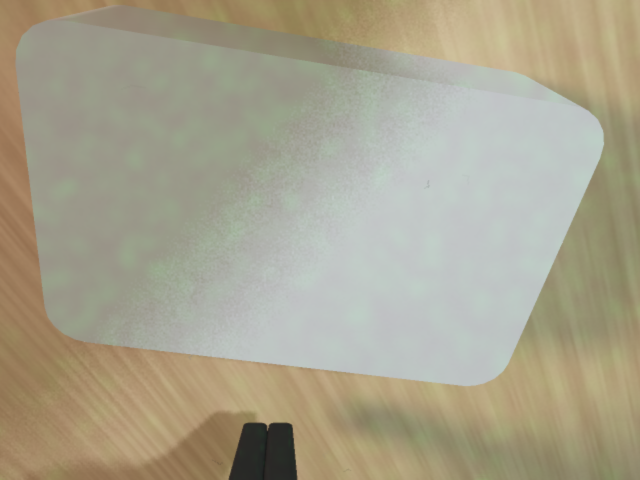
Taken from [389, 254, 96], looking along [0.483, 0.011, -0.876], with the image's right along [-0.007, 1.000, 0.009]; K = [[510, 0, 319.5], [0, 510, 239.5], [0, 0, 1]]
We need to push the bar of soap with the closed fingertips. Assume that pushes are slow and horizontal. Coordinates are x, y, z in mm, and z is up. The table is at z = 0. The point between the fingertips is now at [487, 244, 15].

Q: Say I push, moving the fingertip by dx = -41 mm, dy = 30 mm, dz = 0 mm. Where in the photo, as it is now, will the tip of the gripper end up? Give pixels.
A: [413, 292]

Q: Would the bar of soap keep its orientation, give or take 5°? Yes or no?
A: No

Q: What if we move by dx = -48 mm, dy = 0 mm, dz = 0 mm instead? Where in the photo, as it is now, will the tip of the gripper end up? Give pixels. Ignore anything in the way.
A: [257, 260]

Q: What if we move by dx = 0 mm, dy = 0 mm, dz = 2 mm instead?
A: [267, 444]
